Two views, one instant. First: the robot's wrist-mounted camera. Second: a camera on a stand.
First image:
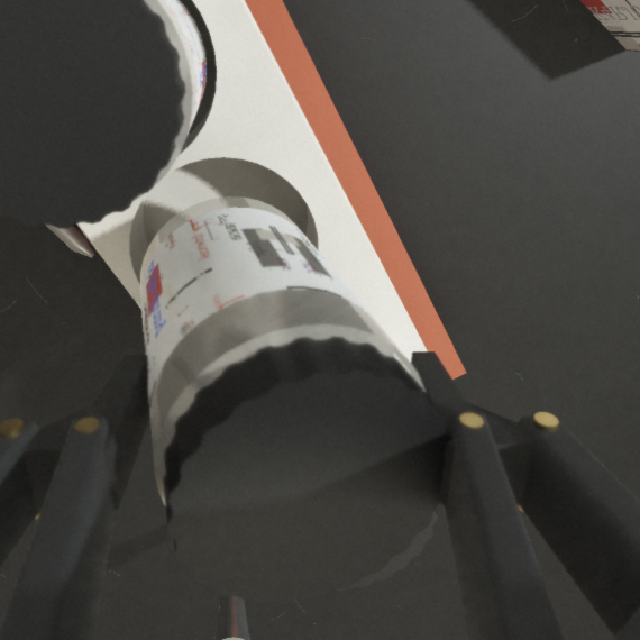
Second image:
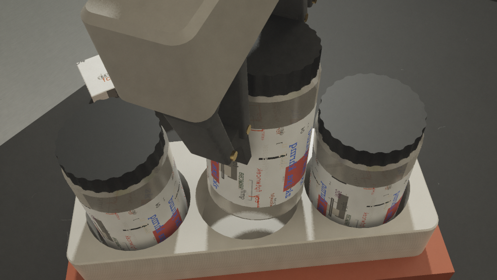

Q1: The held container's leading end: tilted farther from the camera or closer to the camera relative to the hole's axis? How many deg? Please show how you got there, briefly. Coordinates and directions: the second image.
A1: Leading end at (255, 183)
50 mm back along its center line: (258, 124)
If it were straight, that would be at (251, 135)
The difference has a component of 10.4 px farther from the camera
At about 1.39 px/mm, that's 10.4 / 1.39 = 7.5 mm
Its back end leans asin(7.5 / 50) = 9° that way, so its leading end points closer to the camera
Answer: Closer, 9 deg
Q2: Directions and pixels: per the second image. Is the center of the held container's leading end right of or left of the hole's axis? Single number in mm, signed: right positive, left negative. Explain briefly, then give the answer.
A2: Leading end at (255, 183), hole at (247, 191)
Gap along the axis ≈ 11.6 mm
Pushed straight in, it lands at (256, 193)
Its miss has a component of 8.4 px right
Scale that way ≈ 1.52 px/mm
Offset = 8.4 / 1.52 = 5.5 mm
Answer: 5.5
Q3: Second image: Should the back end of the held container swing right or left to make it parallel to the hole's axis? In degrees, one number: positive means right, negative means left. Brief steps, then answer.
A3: Leading end at (255, 183)
50 mm back along its center line: (258, 124)
If it were straight, that would be at (251, 135)
The difference has a component of 7.9 px right
At about 1.78 px/mm, that's 7.9 / 1.78 = 4.4 mm
Its back end leans asin(4.4 / 50) = 5° that way, so its leading end points left
Answer: -5
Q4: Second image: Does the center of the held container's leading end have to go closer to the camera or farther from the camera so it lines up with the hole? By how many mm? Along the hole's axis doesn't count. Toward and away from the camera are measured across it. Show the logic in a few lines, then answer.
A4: The second image: leading end at (255, 183), hole at (247, 191)
The first image: leading end at (228, 278), hole at (225, 250)
Let g be the gap along the axis, d the offset away from the second image's camera, and s the offset to the right in the second image
s ≈ 5.6 mm
In the second image it looks 4.4 mm out along the axis: 0.53 g + 0.85 d - 0.01 s = 4.4
In the first image it looks 9.6 mm out along the axis: 0.37 g - 0.5 d + 0.79 s = 9.6
Solving: g = 11.4 mm, d = -1.9 mm
Answer: Farther, 1.9 mm
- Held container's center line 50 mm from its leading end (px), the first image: (258, 351)
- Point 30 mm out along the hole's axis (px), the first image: (224, 285)
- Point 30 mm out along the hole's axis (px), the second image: (244, 165)
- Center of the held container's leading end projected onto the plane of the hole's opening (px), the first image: (228, 265)
